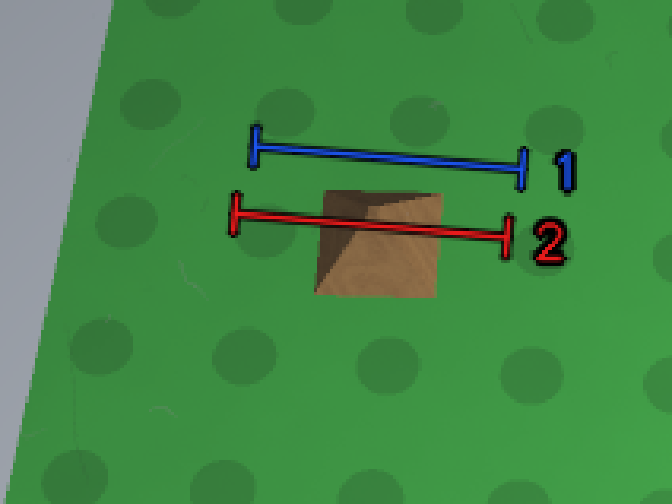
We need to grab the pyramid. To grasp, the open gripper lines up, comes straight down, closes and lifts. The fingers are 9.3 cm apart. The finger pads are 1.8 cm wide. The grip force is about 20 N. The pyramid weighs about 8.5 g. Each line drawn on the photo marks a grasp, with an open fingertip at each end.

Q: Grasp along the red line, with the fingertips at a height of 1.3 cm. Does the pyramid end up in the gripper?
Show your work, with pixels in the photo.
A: Open fingertips: [235, 213] and [507, 237]
Way in: clear.
The fingers overlap it by 0.9 cm from their tips.
They meet a corner or a slope.
That's too steep for friction to hold.
Answer: No
